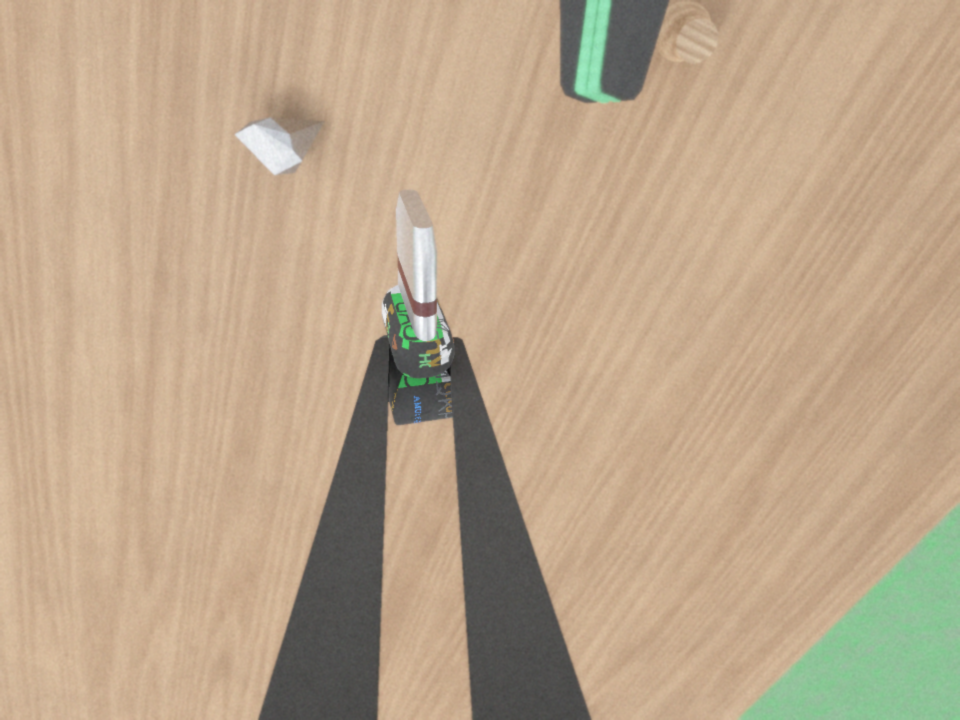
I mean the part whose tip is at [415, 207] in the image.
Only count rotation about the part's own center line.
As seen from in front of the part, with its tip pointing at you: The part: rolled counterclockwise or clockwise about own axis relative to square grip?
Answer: counterclockwise
